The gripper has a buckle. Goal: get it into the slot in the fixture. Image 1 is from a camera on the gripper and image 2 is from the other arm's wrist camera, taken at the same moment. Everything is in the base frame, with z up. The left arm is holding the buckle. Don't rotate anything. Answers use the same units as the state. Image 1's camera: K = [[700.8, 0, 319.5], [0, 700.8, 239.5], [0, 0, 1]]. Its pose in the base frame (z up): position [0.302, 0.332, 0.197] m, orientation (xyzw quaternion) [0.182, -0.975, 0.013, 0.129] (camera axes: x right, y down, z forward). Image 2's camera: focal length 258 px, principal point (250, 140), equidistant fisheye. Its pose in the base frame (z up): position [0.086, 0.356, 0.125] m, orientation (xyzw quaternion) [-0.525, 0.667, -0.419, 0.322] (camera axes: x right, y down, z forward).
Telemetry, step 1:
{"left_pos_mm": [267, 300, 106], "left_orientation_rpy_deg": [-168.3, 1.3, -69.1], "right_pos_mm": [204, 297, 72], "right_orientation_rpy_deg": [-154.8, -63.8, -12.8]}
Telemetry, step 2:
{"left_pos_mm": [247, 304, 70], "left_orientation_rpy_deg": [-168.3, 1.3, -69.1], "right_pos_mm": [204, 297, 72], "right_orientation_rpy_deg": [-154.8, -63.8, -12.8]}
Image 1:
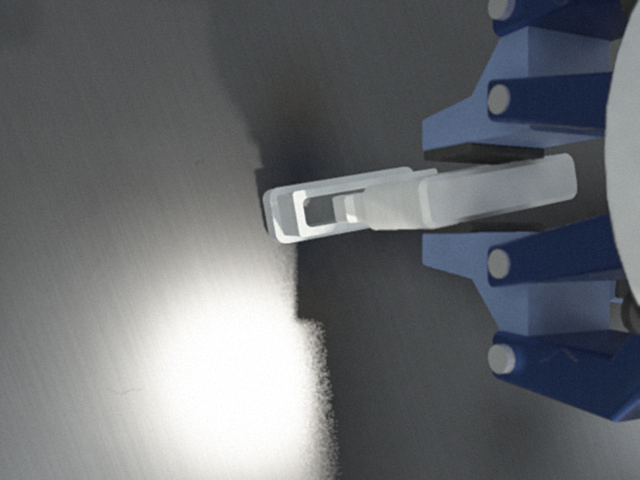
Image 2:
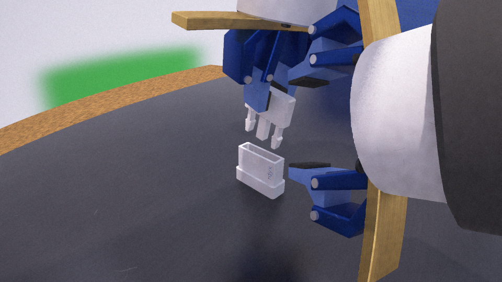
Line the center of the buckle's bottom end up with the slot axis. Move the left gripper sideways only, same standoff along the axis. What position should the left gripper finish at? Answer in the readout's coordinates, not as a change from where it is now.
[248, 304, 70]
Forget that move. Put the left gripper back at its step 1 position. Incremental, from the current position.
[20, -4, 36]
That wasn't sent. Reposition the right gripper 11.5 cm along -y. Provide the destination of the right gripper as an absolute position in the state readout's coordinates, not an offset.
[204, 182, 72]
